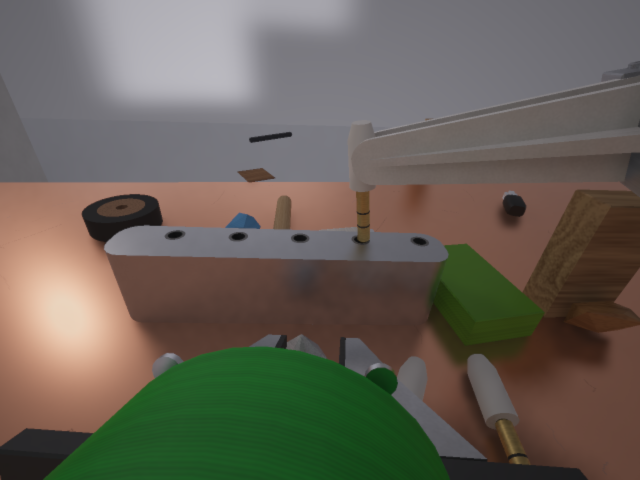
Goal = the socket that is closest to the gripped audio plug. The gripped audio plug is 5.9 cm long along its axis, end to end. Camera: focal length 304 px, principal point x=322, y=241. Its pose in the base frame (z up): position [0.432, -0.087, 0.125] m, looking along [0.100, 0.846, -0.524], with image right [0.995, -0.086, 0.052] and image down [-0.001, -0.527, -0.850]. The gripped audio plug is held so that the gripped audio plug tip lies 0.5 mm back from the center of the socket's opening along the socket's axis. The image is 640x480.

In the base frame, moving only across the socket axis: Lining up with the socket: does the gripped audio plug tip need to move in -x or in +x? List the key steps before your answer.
Move right ≈ -1.6 mm, along [0.96, -0.27, 0.00]
Move away from the camera ≈ 0.4 mm, along [0.27, 0.96, 0.00]
x: -1.6 × 0.96 + 0.4 × 0.27 = -1.4 mm
Answer: -x
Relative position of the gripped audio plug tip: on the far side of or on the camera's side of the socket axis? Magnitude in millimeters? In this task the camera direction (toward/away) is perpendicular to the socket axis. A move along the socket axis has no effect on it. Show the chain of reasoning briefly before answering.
Tip at x=363, y=239, socket at x=360, y=239
Gap along the axis ≈ 0.5 mm
Pushed straight in, it lands at x=363, y=240
Its miss has a component of 0.4 px towards the camera
Scale that way ≈ 0.98 px/mm
Offset = 0.4 / 0.98 = 0.4 mm
Answer: Camera's side, 0.4 mm
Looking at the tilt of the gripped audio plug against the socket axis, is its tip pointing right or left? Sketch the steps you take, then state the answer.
Tip at x=363, y=239
50 mm back along its center line: x=361, y=143
If it were straight, that would be at x=378, y=142
The difference has a component of 15.8 px left
At about 2.32 px/mm, that's 15.8 / 2.32 = 6.8 mm
Its back end leans asin(6.8 / 50) = 8° that way, so its tip points right
Answer: Right
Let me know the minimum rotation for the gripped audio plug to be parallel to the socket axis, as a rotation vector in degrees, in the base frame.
[-1, 8, 0]
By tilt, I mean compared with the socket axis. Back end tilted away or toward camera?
toward
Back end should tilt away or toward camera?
away
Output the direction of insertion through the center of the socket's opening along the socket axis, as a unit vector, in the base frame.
[0.00, 0.00, -1.00]
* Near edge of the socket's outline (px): x=360, y=243
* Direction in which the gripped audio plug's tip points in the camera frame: [0.09, 0.83, 0.55]
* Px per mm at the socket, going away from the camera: 1.0
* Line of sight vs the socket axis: 59°
